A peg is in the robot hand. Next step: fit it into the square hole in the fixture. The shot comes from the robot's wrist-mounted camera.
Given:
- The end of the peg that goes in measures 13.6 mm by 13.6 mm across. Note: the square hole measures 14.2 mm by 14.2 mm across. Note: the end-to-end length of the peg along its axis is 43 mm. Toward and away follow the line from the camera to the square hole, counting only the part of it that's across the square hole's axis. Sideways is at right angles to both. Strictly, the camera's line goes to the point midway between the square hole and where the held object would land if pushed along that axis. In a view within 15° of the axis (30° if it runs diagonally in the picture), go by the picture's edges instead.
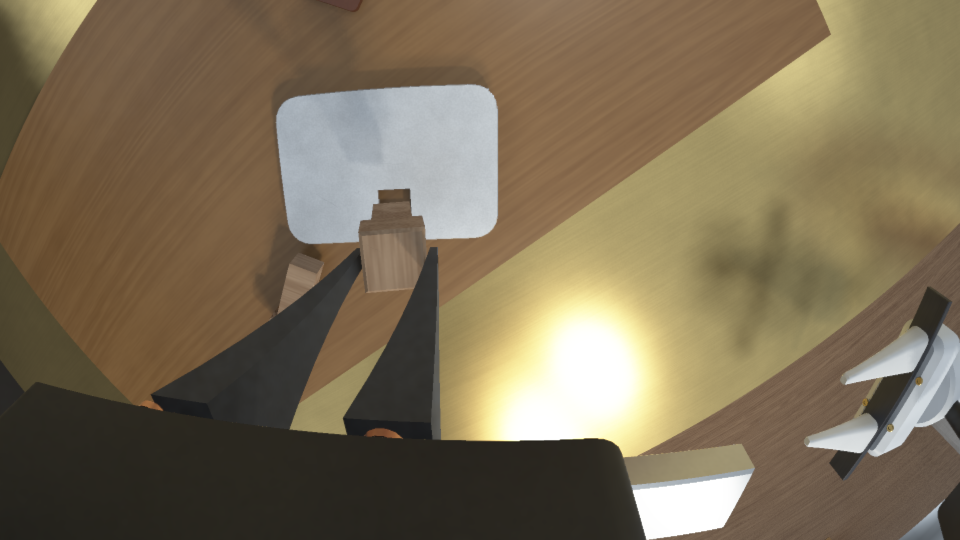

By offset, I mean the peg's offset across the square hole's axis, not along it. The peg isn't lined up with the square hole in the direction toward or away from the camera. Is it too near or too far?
Too near
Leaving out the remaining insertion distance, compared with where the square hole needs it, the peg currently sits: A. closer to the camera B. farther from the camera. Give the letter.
A
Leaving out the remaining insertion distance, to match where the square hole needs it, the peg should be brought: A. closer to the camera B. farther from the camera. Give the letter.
B
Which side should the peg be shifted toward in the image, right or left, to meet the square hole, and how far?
Left, 1.6 mm
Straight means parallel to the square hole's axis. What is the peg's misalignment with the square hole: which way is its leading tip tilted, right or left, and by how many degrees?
Left, 7 degrees
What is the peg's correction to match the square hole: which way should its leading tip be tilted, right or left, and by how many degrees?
Right, 7 degrees
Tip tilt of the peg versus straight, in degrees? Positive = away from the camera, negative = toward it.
+4°
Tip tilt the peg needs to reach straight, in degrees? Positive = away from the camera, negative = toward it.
-4°
